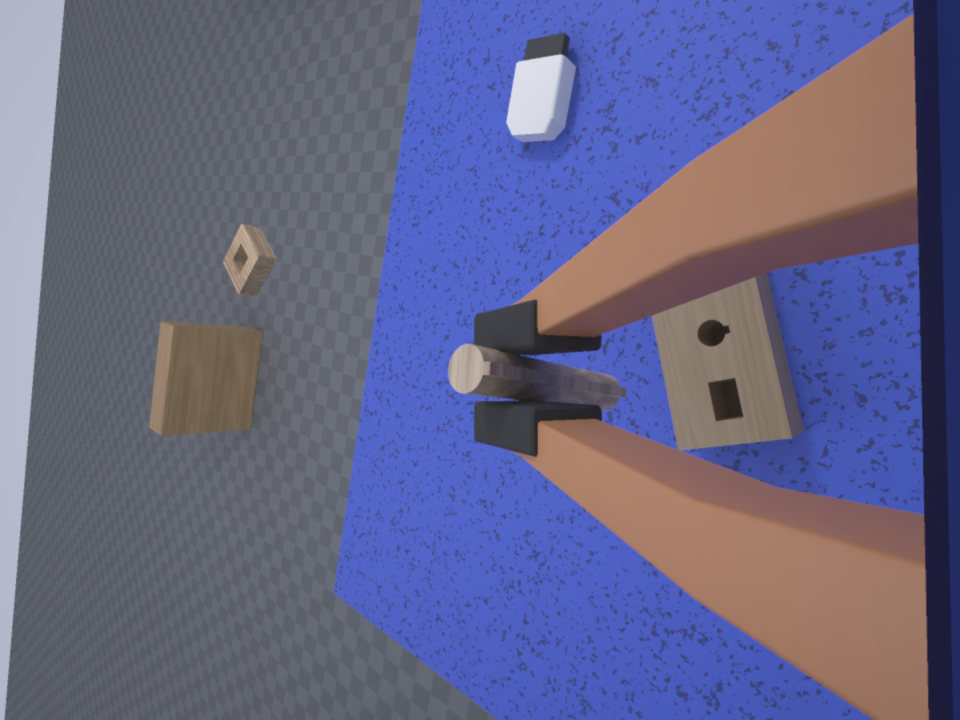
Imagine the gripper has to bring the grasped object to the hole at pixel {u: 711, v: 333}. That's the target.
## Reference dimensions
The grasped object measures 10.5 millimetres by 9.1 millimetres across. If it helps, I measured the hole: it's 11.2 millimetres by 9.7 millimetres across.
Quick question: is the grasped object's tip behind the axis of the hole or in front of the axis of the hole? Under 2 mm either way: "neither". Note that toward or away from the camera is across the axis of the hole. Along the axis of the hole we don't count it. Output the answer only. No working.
Behind
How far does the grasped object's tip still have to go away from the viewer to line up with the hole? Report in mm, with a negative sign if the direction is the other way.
-2.7
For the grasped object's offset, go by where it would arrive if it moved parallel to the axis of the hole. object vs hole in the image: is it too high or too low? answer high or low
low
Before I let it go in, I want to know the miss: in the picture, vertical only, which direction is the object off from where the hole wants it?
Down
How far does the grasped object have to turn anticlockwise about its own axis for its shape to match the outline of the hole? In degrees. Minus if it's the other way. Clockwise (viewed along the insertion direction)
11
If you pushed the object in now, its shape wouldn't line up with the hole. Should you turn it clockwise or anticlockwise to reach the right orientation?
Turn it anticlockwise.
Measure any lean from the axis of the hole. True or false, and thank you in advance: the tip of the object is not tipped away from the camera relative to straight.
True
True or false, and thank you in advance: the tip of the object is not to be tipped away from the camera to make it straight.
False
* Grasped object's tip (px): (604, 392)
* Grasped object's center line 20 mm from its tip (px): (559, 384)
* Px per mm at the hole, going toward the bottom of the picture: 2.8
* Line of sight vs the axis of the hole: 16 degrees
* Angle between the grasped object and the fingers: 69 degrees
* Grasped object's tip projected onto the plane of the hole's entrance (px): (697, 387)
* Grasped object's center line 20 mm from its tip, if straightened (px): (564, 394)
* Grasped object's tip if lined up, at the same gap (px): (622, 312)
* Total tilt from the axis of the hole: 7 degrees
